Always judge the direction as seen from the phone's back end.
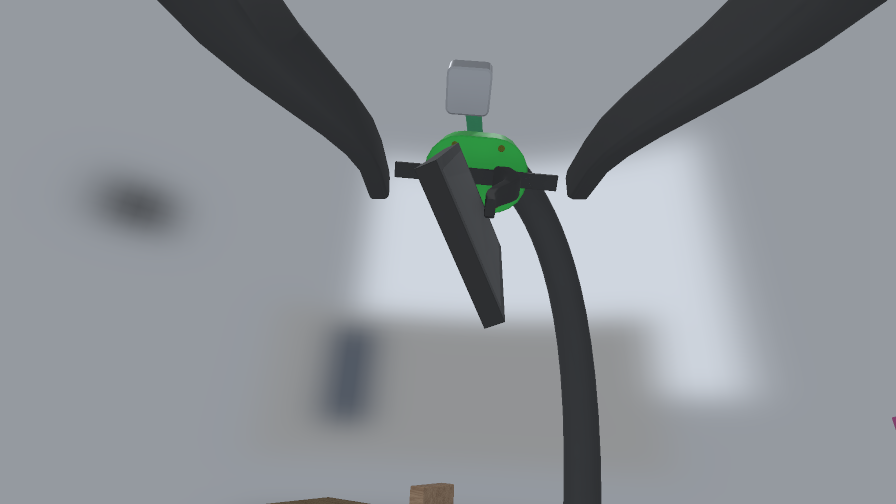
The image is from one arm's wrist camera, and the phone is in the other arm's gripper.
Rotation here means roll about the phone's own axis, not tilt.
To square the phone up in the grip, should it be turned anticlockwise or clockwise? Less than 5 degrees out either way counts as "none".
Anticlockwise
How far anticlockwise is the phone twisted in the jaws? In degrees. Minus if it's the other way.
-28
